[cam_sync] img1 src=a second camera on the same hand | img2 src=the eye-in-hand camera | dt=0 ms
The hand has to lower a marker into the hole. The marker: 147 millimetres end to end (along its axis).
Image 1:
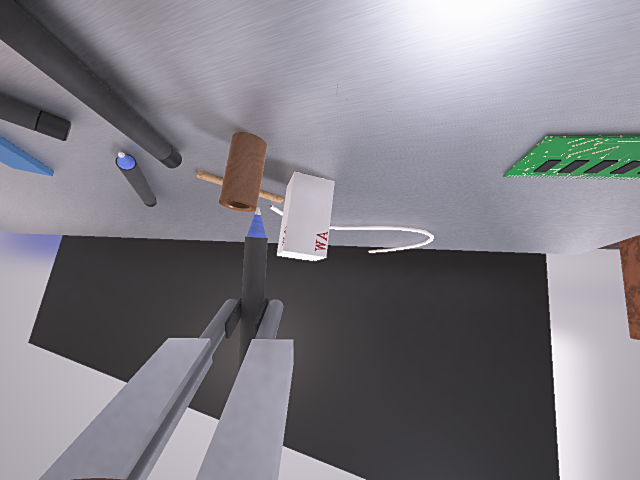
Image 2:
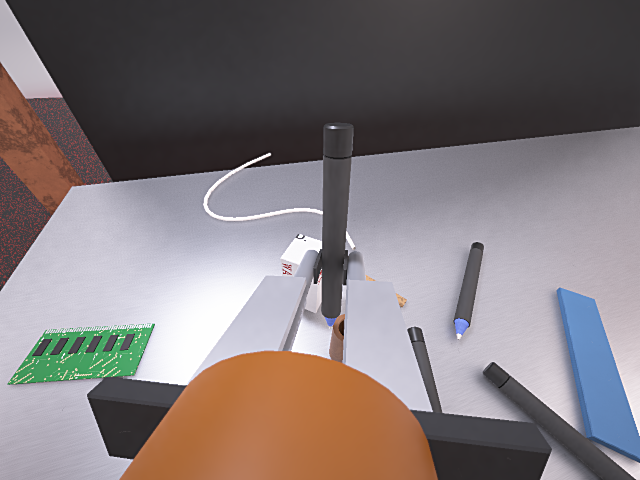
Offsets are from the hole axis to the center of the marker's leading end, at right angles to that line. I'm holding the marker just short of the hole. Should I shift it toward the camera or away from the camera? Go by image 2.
I should shift it away from the camera.
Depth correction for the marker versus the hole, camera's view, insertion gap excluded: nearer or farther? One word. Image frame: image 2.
farther
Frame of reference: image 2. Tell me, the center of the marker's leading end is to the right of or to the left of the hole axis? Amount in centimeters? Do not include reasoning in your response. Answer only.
left, 1.37 cm
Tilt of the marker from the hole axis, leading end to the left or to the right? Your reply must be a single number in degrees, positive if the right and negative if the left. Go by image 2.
5
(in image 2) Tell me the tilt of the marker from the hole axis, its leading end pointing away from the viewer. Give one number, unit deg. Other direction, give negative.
-11
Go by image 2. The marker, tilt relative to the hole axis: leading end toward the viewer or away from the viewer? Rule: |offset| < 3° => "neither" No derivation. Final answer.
toward
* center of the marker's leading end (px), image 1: (258, 207)
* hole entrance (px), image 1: (238, 205)
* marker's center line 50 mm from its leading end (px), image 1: (254, 283)
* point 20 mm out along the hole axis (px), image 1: (232, 235)
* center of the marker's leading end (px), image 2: (330, 328)
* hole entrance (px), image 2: (348, 327)
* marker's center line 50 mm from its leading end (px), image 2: (332, 279)
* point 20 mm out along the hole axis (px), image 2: (351, 314)
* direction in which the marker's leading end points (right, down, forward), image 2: [-0.01, 0.85, 0.53]
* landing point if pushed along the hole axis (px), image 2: (330, 328)
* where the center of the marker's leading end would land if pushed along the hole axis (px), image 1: (258, 207)
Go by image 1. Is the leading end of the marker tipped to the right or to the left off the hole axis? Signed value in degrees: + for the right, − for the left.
-7
